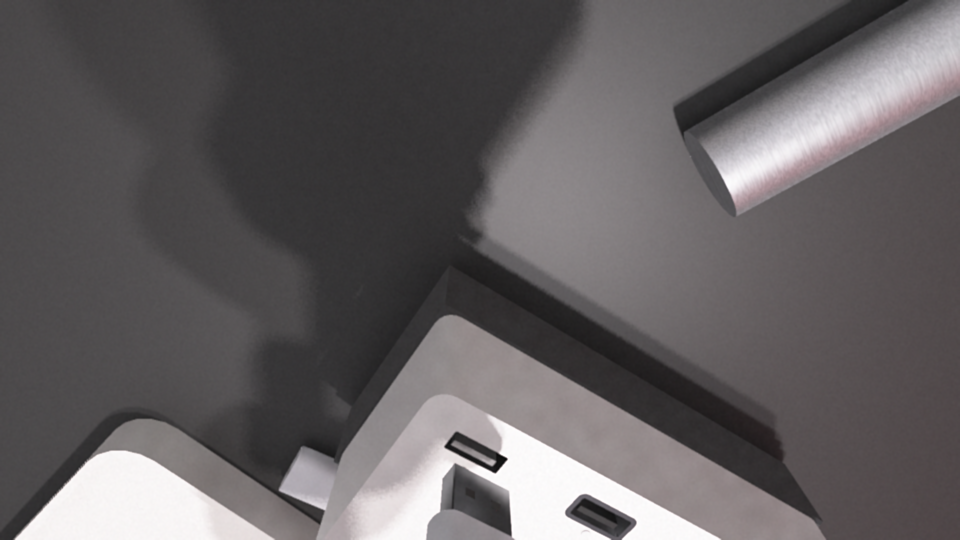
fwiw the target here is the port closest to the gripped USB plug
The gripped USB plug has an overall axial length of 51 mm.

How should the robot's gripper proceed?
It's lined up and straight, so push it straight in.
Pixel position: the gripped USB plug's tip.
(476, 484)
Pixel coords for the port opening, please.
(476, 452)
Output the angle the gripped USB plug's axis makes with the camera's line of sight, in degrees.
43°
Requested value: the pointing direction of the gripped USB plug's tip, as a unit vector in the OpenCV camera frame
[0.00, -0.40, 0.92]
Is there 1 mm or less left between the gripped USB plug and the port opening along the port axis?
No
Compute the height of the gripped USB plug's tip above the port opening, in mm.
8.4 mm
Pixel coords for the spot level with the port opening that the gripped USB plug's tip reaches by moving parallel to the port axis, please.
(476, 452)
